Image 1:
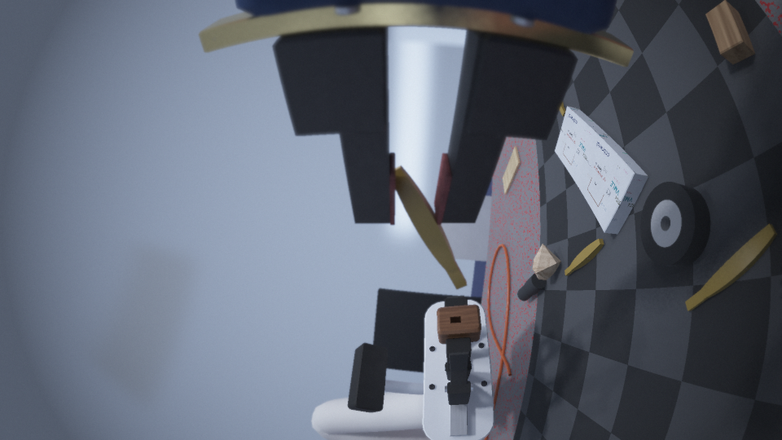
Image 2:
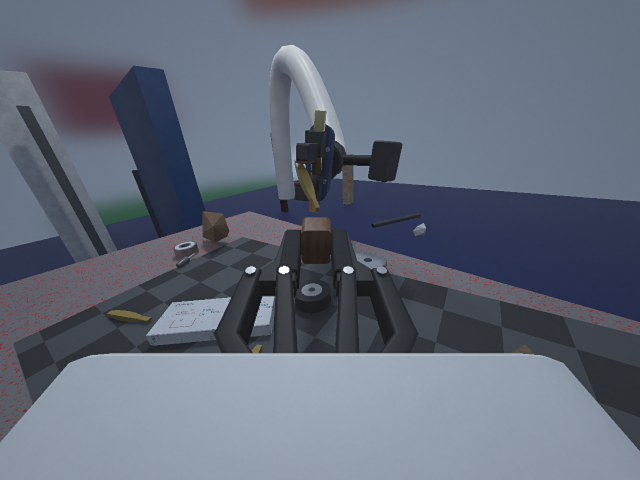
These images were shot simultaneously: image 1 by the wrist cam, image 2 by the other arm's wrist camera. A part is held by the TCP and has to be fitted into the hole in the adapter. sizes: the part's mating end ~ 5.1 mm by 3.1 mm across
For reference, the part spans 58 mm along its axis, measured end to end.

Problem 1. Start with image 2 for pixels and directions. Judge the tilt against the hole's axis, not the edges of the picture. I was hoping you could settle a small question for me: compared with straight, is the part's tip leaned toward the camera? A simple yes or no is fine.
No

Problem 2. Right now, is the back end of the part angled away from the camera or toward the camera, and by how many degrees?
Toward the camera, 22 degrees

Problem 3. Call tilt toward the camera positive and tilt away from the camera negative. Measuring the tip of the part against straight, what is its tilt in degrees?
-22°

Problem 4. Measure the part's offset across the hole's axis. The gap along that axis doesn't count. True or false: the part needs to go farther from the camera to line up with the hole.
False

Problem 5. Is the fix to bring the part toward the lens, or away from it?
Toward the lens, 3 mm.

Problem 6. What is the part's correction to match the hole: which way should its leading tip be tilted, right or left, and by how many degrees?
Left, 18 degrees
